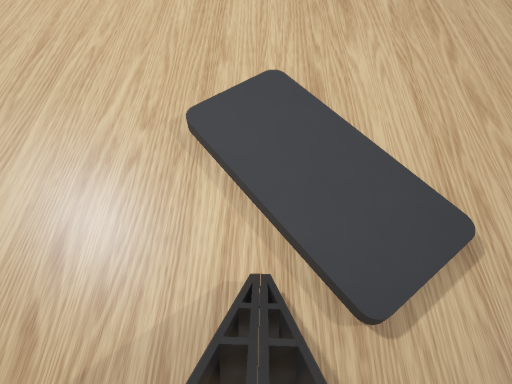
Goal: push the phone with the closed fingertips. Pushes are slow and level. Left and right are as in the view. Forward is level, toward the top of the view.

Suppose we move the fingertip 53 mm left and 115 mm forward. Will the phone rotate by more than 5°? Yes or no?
No

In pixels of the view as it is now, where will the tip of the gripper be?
(179, 111)

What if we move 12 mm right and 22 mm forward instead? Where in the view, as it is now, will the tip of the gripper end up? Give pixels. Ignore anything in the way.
(284, 241)

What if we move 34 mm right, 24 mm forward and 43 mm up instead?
(347, 188)

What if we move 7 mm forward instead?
(259, 269)
